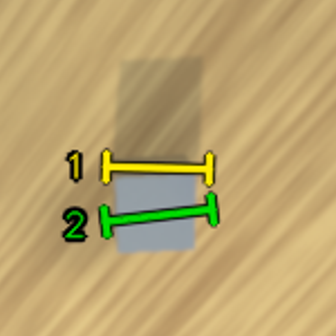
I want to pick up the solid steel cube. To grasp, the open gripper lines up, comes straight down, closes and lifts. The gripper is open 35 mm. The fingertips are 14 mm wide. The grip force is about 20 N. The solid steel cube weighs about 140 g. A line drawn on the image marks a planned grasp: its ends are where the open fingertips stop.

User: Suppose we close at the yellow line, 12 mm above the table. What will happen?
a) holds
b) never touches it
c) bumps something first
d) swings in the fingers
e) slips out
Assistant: a
